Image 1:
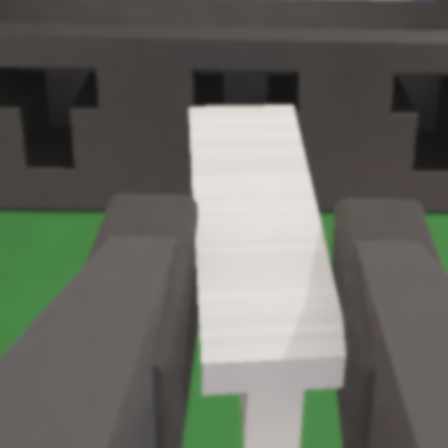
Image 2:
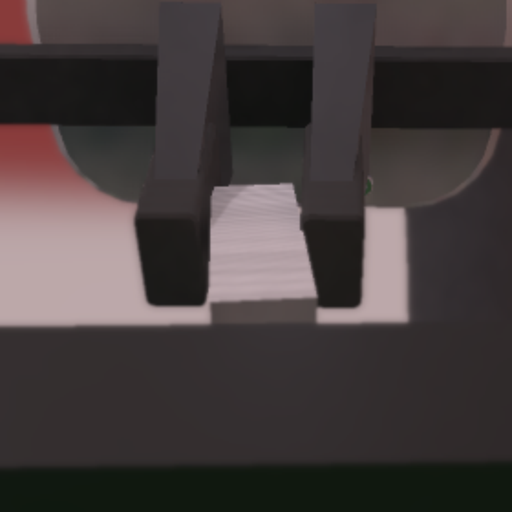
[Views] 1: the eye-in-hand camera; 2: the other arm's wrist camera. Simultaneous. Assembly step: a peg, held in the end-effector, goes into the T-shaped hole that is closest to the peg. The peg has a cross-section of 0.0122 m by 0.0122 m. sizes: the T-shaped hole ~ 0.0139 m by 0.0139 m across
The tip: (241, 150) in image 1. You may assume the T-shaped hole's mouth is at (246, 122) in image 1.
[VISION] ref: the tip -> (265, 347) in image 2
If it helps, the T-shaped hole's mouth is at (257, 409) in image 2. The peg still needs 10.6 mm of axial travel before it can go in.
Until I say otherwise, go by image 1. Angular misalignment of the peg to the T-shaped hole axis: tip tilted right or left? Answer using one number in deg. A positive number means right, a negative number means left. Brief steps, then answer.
Tip at (241, 150)
30 mm back along its center line: (262, 318)
If it were straight, that would be at (241, 269)
The difference has a component of 21.0 px right
At about 10.65 px/mm, that's 21.0 / 10.65 = 2.0 mm
Its tail end leans asin(2.0 / 30) = 4° that way, so its tip points left
Answer: -4
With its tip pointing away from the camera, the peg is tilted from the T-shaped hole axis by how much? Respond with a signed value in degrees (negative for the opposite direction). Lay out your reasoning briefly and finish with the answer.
Tip at (241, 150)
30 mm back along its center line: (262, 318)
If it were straight, that would be at (241, 269)
The difference has a component of 52.6 px farther from the camera
At about 9.19 px/mm, that's 52.6 / 9.19 = 5.7 mm
Its tail end leans asin(5.7 / 30) = 11° that way, so its tip points closer to the camera
Answer: -11
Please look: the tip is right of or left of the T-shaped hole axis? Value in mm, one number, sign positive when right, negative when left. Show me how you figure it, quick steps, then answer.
Tip at (241, 150), T-shaped hole at (246, 122)
Gap along the axis ≈ 10.6 mm
Pushed straight in, it lands at (241, 121)
Its miss has a component of 5.1 px left
Scale that way ≈ 7.51 px/mm
Offset = 5.1 / 7.51 = 0.7 mm
Answer: -0.7
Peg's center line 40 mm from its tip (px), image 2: (254, 228)
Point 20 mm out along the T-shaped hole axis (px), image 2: (261, 301)
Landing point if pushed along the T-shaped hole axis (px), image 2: (263, 408)
